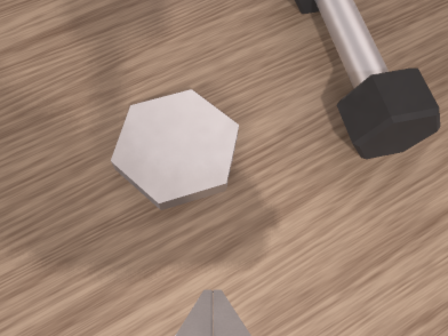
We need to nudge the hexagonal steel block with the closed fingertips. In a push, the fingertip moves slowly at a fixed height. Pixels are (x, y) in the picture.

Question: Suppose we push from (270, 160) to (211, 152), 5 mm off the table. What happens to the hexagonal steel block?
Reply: It slides along with almost no turn.
